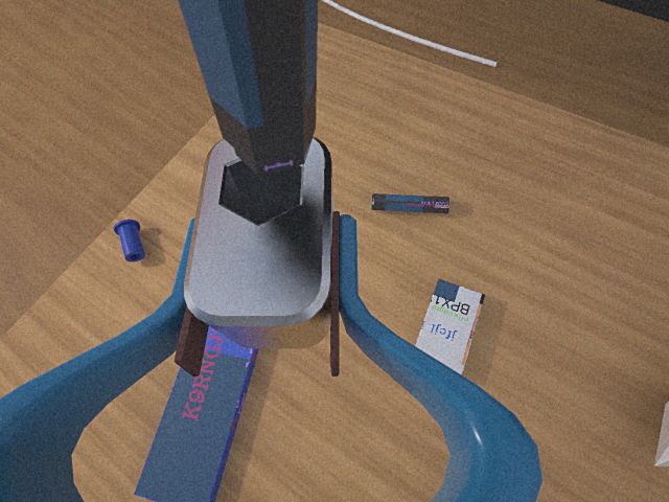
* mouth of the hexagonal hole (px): (262, 183)
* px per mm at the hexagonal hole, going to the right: 5.8

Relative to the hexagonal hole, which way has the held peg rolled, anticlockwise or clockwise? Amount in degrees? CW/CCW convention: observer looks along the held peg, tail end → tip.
13° clockwise

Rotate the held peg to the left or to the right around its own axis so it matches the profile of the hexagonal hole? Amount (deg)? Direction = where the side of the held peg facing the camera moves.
13° right

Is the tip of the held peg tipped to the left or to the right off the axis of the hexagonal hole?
left

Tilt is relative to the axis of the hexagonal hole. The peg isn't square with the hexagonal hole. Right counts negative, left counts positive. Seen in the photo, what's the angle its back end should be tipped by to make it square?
4°
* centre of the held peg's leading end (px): (271, 136)
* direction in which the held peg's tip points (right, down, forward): [-0.08, 0.39, 0.92]

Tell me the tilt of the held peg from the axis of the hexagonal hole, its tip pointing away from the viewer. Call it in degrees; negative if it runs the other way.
2

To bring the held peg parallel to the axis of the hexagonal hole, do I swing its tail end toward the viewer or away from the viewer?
away
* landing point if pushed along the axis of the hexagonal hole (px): (283, 181)
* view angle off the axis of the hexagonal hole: 34°
